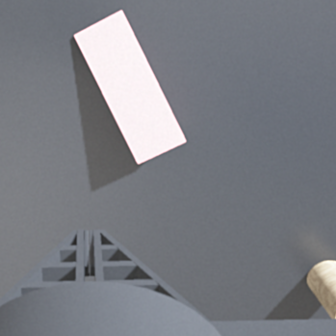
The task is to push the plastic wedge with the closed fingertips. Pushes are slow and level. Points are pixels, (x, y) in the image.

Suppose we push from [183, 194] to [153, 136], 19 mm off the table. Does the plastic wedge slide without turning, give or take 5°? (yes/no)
yes
